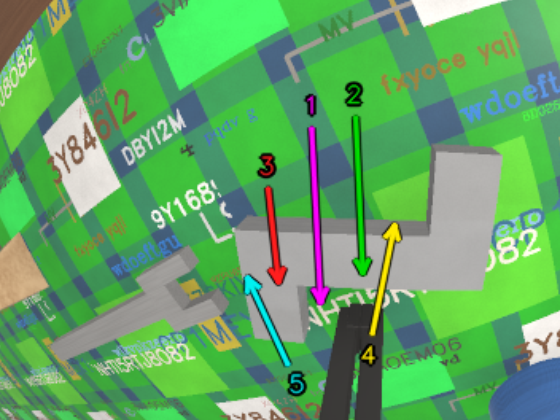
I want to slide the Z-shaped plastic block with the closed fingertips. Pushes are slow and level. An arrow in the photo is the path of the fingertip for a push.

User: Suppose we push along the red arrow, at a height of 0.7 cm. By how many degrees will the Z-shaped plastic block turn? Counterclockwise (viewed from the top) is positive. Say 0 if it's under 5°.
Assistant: 28
